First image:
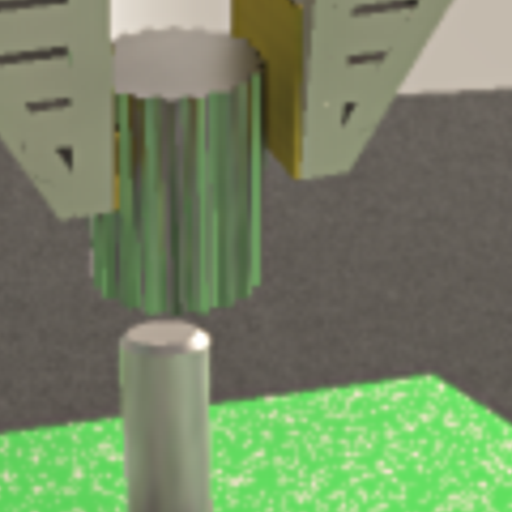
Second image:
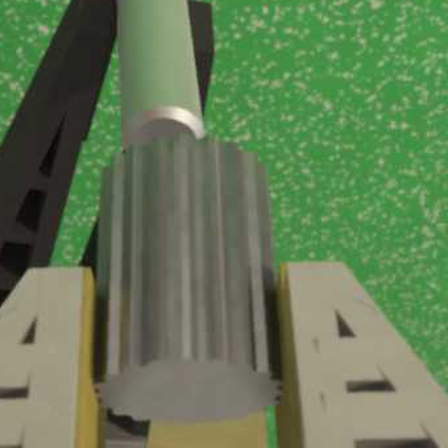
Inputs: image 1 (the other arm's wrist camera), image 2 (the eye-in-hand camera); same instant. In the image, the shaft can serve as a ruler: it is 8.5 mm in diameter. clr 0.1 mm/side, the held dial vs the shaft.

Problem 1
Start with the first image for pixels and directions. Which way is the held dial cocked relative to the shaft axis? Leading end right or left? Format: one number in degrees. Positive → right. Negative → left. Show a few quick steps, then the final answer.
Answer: Leading end at (178, 271)
20 mm back along its center line: (172, 72)
If it were straight, that would be at (171, 57)
The difference has a component of 0.8 px right
At about 11.3 px/mm, that's 0.8 / 11.3 = 0.1 mm
Its tail end leans asin(0.1 / 20) = 0° that way
=> 0
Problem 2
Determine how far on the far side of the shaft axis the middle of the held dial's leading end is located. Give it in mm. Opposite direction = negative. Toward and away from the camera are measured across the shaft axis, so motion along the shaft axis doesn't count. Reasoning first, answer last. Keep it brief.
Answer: The first image: leading end at (178, 271), shaft at (162, 332)
The second image: leading end at (184, 181), shaft at (163, 143)
Let g be the gap along the axis, d the offset away from the first image's camera, and s the offset to the right in the first image
s ≈ 1.6 mm
In the first image it looks 5.7 mm out along the axis: 0.95 g + 0.32 d = 5.7
In the second image it looks 3.9 mm out along the axis: 0.68 g - 0.7 d + 0.22 s = 3.9
Solving: g = 5.8 mm, d = 0.6 mm
=> +0.6
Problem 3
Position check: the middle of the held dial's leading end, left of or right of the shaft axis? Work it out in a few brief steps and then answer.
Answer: Leading end at (178, 271), shaft at (162, 332)
Gap along the axis ≈ 5.8 mm
Pushed straight on, it lands at (180, 330)
Its miss has a component of 17.2 px right
Scale that way ≈ 10.56 px/mm
Offset = 17.2 / 10.56 = 1.6 mm
=> right
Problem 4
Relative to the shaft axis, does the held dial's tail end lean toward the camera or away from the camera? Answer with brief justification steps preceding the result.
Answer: If it were straight, the held dial would be seen about 73° from end-on
It's seen about 60° from end-on
Its tail end leans 73 - 60 = 13° toward the camera, so its leading end points away from the camera
=> toward
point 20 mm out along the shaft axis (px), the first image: (155, 123)
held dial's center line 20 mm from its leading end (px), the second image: (188, 383)
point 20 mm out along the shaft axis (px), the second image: (176, 302)
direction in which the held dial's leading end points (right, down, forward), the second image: [-0.01, -0.82, 0.57]
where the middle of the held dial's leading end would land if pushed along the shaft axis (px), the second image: (180, 140)
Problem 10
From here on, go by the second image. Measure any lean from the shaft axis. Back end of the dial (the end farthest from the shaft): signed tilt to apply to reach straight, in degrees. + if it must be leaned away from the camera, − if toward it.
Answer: -13°
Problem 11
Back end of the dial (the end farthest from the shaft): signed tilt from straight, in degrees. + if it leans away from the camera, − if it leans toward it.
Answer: 13°
